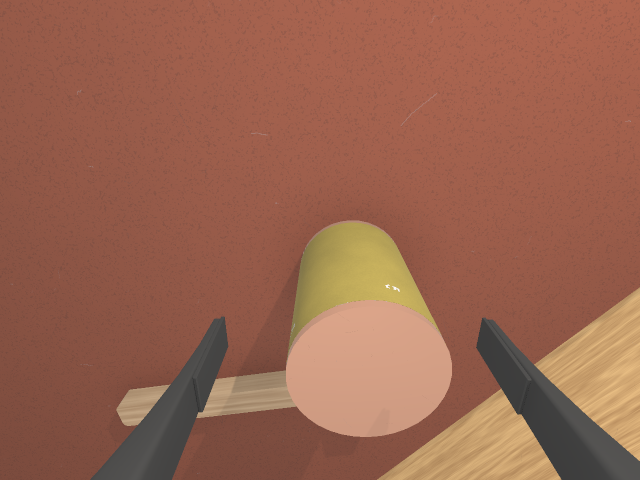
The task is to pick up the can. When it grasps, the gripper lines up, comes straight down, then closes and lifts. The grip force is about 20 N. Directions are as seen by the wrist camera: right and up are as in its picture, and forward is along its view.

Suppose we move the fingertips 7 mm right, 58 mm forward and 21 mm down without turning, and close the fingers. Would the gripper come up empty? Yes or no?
No

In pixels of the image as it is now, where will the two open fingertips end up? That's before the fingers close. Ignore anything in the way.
(269, 343) and (439, 344)

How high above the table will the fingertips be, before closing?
86 mm
